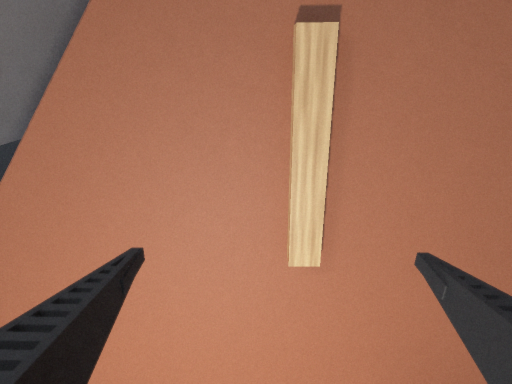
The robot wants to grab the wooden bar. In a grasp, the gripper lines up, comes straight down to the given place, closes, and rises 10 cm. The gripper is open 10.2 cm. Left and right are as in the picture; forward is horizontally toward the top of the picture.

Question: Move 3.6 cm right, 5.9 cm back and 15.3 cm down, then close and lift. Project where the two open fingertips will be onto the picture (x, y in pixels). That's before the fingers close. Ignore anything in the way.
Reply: [250, 214] and [362, 216]

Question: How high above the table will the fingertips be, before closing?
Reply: 1.1 cm

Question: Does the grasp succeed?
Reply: Yes

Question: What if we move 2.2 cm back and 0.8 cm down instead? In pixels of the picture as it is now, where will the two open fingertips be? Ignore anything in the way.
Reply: [157, 287] and [396, 291]

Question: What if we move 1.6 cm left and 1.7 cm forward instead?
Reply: [92, 212] and [379, 217]
